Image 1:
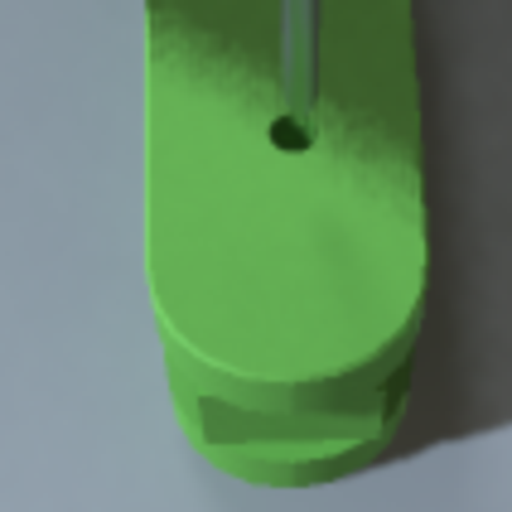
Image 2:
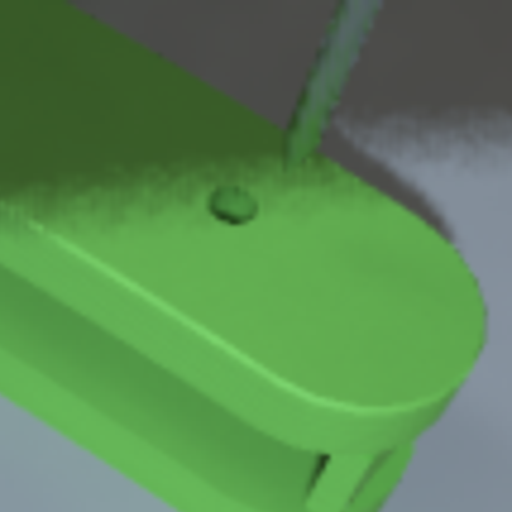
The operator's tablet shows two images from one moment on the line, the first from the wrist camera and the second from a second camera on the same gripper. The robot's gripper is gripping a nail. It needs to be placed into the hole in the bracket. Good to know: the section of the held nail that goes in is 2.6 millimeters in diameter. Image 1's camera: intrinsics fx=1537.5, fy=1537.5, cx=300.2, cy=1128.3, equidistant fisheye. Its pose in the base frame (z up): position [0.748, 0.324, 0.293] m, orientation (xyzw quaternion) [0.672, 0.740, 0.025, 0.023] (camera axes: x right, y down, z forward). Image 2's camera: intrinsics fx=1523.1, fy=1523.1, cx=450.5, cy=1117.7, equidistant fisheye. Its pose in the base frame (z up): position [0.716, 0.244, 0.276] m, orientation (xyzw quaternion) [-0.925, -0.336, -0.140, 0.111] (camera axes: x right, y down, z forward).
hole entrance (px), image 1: [293, 133]
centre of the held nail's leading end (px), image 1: [300, 122]
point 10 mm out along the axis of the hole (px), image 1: [292, 64]
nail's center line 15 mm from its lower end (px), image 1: [300, 7]
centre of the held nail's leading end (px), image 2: [287, 172]
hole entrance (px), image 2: [232, 205]
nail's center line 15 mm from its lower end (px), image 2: [345, 36]
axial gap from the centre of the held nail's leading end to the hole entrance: 6 mm
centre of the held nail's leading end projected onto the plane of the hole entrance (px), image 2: [267, 222]
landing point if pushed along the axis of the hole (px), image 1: [300, 163]
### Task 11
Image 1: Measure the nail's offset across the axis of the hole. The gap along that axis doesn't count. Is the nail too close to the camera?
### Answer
Yes.
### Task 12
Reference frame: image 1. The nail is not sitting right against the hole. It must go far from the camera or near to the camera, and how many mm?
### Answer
Far from the camera, by 3 mm.
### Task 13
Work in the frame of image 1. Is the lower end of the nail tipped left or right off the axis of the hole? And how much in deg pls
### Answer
0°
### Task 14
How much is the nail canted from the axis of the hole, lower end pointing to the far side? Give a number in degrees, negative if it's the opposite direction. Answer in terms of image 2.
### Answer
0
